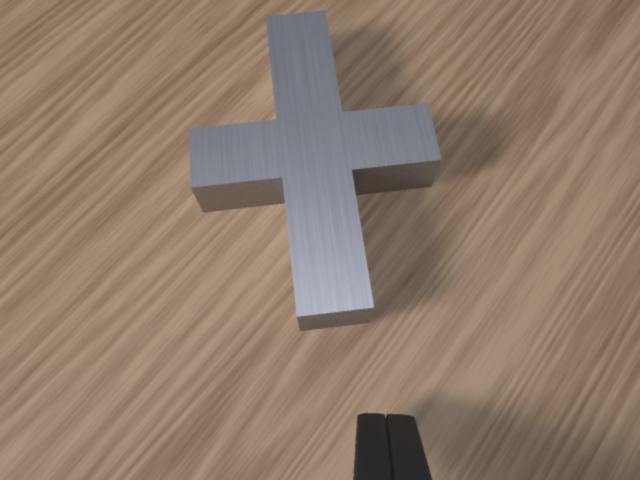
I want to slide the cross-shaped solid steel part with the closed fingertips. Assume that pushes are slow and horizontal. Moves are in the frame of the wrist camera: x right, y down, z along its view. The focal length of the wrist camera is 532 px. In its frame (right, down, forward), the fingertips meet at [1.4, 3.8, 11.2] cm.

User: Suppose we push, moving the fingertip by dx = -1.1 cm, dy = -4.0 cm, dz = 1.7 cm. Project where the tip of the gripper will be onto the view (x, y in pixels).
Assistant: [332, 233]

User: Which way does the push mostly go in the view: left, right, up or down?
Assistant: up

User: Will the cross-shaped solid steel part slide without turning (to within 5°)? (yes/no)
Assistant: yes

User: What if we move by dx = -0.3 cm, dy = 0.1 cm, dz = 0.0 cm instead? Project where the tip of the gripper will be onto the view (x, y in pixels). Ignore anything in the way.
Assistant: [372, 427]
